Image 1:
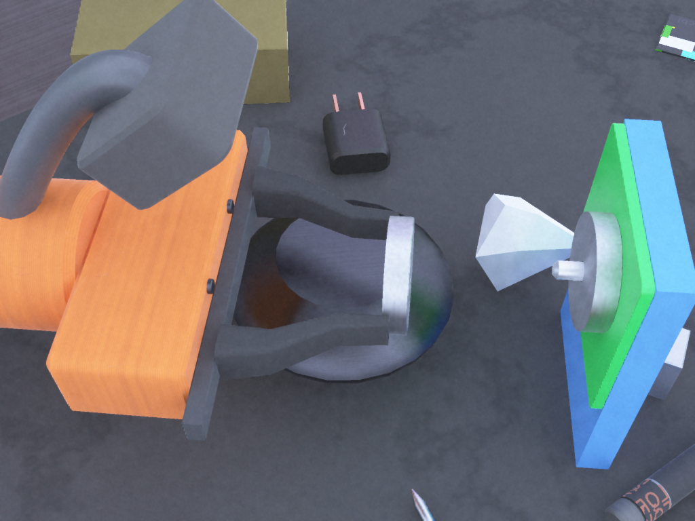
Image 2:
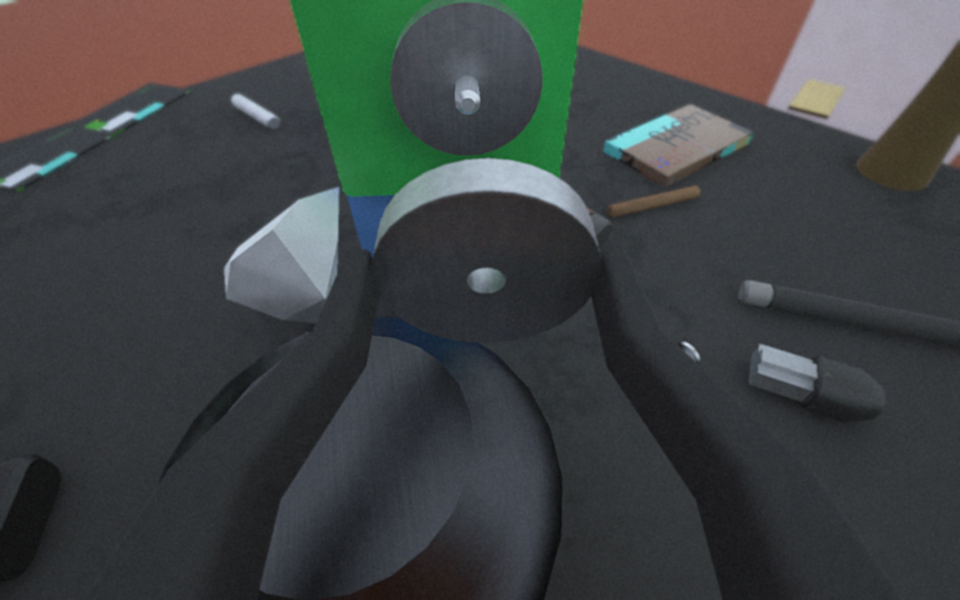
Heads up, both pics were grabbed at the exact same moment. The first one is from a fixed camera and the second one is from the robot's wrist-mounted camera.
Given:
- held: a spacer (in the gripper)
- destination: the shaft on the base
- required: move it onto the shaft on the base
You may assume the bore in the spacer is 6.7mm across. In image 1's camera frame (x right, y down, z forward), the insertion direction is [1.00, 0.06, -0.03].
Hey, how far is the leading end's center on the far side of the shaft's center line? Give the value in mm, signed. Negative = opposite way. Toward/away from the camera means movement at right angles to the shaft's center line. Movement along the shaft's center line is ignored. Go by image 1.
3.2
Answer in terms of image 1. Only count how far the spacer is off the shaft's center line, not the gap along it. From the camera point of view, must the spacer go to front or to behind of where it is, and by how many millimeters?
To front, 3.2 mm
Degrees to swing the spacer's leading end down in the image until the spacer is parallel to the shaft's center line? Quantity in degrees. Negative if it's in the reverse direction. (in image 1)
-0.1
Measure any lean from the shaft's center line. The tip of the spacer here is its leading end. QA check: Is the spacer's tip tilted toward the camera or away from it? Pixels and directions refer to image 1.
The tip is tilted 3.5° toward the camera.
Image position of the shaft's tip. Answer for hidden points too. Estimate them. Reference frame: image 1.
(553,269)
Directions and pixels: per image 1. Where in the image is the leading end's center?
(410,276)
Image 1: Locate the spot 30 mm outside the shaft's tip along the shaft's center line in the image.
(460,263)
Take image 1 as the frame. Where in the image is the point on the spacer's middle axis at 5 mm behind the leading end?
(395,275)
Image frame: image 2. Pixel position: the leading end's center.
(485,248)
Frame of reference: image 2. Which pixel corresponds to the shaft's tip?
(467,105)
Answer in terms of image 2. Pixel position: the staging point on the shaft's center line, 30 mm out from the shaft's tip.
(471,174)
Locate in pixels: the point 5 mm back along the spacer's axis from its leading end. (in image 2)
(486,268)
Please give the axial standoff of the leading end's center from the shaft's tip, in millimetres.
46.0
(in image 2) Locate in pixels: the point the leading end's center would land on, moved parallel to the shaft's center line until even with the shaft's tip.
(476,126)
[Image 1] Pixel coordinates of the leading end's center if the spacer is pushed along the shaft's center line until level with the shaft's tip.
(550,284)
